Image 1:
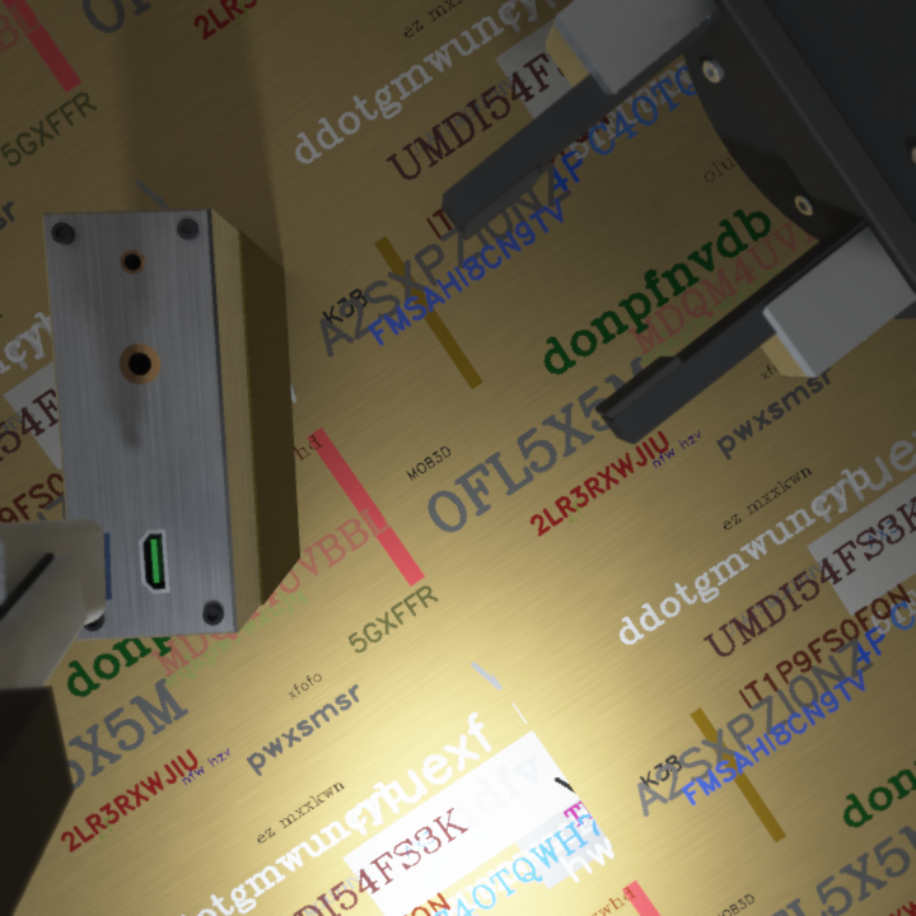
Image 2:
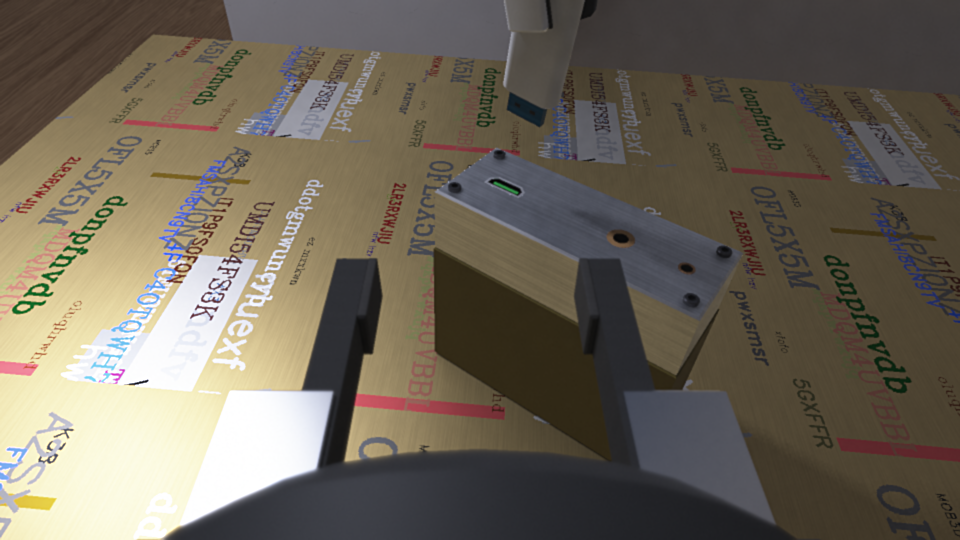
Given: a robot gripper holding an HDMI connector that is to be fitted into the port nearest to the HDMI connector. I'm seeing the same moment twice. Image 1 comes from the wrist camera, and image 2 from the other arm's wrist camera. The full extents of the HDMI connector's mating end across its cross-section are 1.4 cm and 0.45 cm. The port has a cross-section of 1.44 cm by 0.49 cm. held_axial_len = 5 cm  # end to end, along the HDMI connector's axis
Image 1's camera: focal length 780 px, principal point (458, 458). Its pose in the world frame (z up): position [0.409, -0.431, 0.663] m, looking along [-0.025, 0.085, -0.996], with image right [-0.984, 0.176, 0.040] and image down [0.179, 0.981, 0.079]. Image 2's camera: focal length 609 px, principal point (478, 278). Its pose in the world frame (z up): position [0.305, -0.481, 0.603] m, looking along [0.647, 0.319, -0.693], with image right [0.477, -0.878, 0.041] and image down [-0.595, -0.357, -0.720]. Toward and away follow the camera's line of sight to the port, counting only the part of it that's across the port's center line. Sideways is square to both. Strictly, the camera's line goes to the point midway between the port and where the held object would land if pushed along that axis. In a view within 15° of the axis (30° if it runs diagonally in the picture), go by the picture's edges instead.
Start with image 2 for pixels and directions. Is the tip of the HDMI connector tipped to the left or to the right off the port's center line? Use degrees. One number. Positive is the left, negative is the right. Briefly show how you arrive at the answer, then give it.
Tip at (526, 116)
20 mm back along its center line: (536, 65)
If it were straight, that would be at (532, 60)
The difference has a component of 4.8 px to the right
At about 3.08 px/mm, that's 4.8 / 3.08 = 1.6 mm
Its tail end leans asin(1.6 / 20) = 5° that way, so its tip points to the left
Answer: 5
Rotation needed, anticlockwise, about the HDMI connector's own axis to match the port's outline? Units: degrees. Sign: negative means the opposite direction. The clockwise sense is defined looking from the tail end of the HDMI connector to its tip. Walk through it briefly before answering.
Across its tip, its midline runs from (510, 107) to (543, 125)
Matched to the port, that would run from (510, 107) to (542, 125)
So it's rolled about 0°
Answer: 0
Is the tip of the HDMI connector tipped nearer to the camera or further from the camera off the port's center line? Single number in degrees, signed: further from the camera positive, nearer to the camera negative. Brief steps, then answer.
Tip at (526, 116)
20 mm back along its center line: (536, 65)
If it were straight, that would be at (532, 60)
The difference has a component of 3.1 px nearer to the camera
At about 1.33 px/mm, that's 3.1 / 1.33 = 2.3 mm
Its tail end leans asin(2.3 / 20) = 7° that way, so its tip points further from the camera
Answer: 7
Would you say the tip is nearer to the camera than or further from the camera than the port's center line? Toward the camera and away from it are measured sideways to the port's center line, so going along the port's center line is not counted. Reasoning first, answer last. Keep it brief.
Image 2: tip at (526, 116), port at (505, 186)
Image 1: tip at (100, 566), port at (154, 561)
Let g be the gap along the axis, d the offset away from image 2's camera, and s the offset to the right in image 2
s ≈ 5.0 mm
In image 2 it looks 24.6 mm out along the axis: 0.82 g + 0.57 d - 0.01 s = 24.6
In image 1 it looks 9.3 mm out along the axis: 0.38 g + 0.93 d + 0.03 s = 9.3
Solving: g = 32.4 mm, d = -3.4 mm
Answer: Nearer
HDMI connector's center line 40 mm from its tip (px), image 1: (9, 587)
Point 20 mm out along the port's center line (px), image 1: (123, 580)
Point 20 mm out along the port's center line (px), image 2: (509, 141)
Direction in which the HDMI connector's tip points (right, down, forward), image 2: [-0.11, 0.63, 0.77]
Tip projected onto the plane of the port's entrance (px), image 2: (518, 192)
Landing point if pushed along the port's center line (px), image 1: (153, 538)
